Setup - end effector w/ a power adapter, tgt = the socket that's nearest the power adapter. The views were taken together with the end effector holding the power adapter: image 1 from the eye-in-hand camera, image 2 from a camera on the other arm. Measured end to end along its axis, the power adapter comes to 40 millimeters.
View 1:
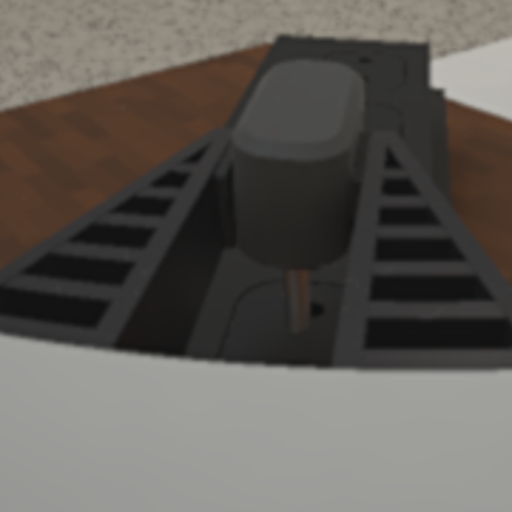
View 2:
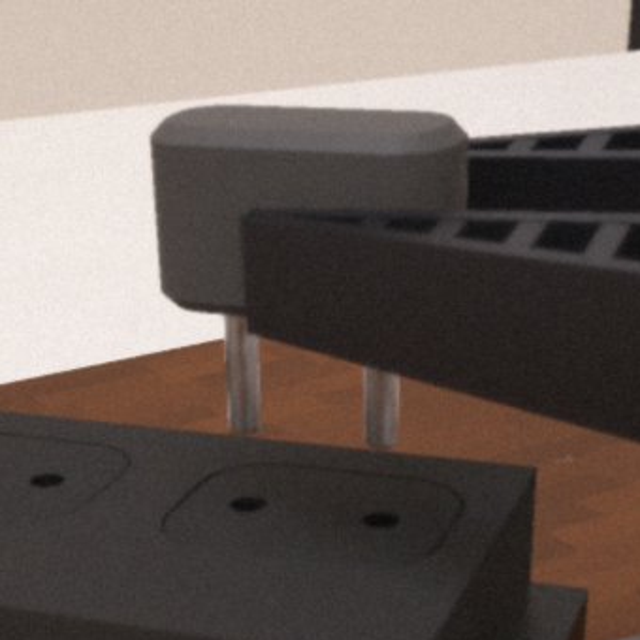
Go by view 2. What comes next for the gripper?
It's lined up and straight, so slide it straight in.
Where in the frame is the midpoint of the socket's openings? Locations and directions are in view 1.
(305, 339)
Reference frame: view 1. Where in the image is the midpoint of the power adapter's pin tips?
(304, 294)
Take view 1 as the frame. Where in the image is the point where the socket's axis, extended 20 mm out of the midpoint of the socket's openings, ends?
(304, 253)
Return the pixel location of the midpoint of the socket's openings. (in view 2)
(313, 512)
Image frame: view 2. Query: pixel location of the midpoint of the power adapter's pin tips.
(312, 436)
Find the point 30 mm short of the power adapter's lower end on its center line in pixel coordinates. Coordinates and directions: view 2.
(307, 201)
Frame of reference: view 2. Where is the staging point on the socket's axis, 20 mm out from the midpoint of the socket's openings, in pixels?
(310, 368)
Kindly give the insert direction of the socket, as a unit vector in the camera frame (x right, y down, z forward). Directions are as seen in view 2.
[0.03, 0.85, 0.52]
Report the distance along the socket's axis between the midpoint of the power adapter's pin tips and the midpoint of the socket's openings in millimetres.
10.7 mm
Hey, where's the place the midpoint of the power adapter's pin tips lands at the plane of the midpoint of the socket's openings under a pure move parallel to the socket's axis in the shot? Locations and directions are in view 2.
(313, 512)
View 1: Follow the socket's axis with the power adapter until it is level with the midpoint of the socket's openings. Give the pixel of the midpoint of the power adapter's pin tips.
(305, 339)
